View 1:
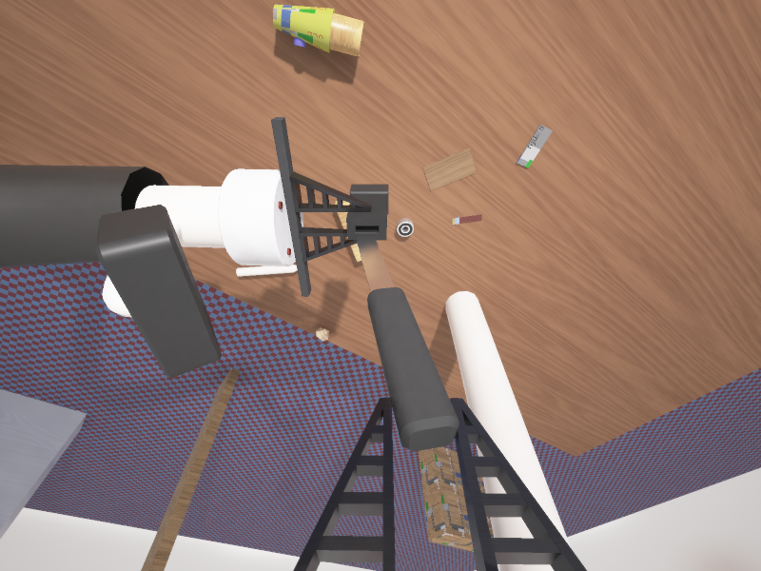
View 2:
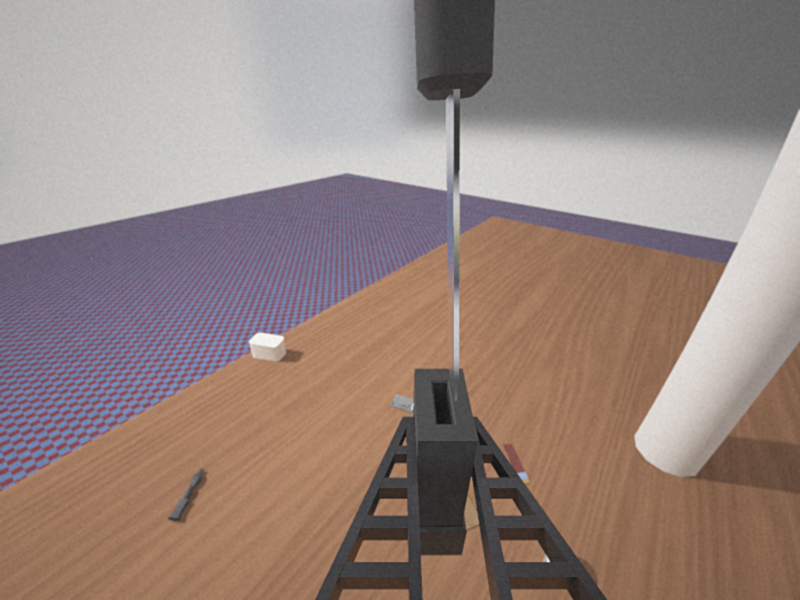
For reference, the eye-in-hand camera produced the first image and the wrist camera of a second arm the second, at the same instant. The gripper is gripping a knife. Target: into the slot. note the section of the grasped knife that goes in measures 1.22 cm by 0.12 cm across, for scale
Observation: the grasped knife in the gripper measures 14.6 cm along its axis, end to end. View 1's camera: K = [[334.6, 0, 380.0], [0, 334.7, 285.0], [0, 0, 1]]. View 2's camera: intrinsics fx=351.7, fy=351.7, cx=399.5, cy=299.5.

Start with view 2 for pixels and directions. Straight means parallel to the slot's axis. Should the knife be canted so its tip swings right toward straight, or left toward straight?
Left
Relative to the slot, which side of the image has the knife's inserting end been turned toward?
Right
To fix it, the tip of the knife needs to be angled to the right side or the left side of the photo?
It needs to be angled to the left side.
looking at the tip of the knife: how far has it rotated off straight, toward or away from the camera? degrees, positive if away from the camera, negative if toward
-10°
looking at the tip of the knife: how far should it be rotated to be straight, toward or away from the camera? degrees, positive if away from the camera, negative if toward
+10°
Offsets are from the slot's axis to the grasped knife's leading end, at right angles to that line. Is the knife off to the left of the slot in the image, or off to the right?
It's off to the right.
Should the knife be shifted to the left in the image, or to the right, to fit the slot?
It should be shifted to the left.
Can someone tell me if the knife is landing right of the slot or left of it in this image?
It's landing right of it.
